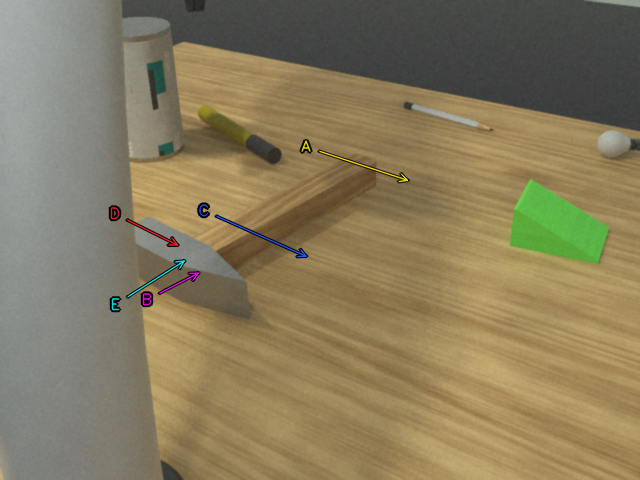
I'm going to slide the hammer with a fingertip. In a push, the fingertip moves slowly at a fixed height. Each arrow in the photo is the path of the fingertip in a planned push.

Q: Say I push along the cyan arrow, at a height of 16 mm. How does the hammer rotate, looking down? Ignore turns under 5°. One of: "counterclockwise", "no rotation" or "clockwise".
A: no rotation
